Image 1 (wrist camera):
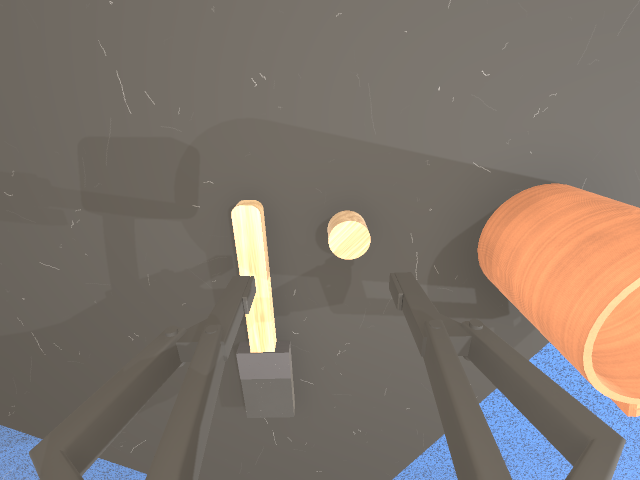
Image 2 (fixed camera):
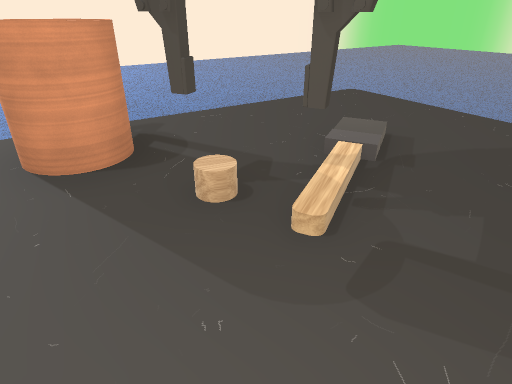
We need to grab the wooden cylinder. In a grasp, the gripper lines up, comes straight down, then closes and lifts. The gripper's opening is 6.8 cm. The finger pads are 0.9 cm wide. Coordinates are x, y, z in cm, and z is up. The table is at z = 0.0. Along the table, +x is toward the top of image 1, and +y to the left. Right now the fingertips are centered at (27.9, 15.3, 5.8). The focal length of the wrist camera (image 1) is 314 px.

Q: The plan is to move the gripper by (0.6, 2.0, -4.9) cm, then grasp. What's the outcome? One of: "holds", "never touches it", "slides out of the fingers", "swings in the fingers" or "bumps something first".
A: bumps something first

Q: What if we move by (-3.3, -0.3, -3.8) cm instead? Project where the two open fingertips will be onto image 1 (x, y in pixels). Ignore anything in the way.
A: (274, 297) and (377, 294)

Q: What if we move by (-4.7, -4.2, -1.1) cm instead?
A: (335, 341) and (448, 339)

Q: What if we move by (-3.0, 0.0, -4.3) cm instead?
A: (270, 288) and (372, 286)

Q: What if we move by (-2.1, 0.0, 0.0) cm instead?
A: (258, 318) and (385, 315)

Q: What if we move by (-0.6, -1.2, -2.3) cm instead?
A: (284, 271) and (400, 269)
